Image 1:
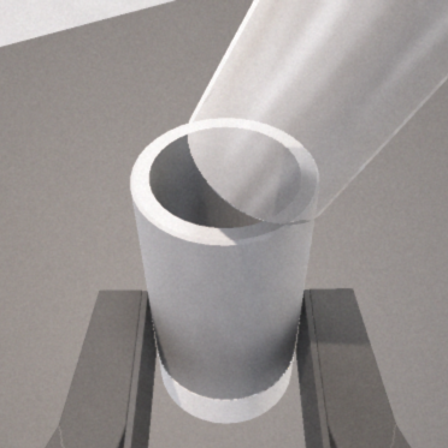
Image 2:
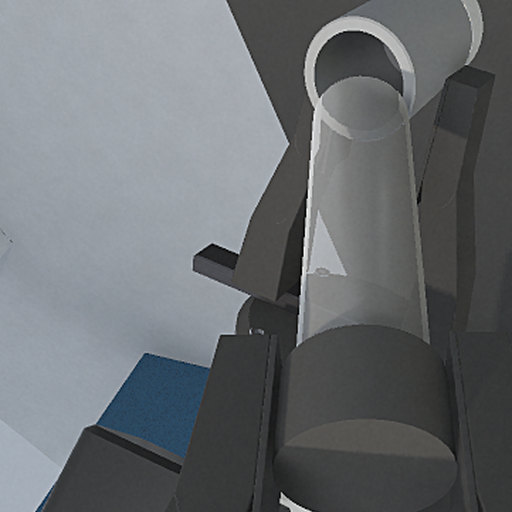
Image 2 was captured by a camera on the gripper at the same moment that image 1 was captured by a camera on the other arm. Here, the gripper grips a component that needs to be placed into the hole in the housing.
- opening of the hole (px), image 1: (224, 173)
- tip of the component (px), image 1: (258, 163)
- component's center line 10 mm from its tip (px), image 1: (304, 99)
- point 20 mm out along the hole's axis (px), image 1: (223, 16)
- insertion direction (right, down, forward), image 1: [0.02, 0.61, 0.79]
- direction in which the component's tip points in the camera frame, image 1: [-0.41, 0.47, 0.78]
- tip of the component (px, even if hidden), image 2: (361, 119)
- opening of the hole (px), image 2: (357, 82)
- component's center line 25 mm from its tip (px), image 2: (361, 197)
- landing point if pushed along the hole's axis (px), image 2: (371, 110)
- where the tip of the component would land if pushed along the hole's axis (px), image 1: (257, 197)
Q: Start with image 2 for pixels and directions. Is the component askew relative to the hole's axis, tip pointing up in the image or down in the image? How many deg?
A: up, 10°
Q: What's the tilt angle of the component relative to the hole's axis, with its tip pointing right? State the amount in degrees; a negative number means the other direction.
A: -24
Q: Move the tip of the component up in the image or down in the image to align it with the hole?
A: up
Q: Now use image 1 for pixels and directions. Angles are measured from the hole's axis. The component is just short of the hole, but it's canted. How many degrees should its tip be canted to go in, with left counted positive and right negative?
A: -25°
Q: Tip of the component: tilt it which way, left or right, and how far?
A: 25° to the right
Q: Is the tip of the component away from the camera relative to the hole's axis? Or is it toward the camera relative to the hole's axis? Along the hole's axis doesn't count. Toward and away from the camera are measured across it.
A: toward
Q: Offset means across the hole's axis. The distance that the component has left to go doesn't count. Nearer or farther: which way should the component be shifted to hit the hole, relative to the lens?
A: Farther
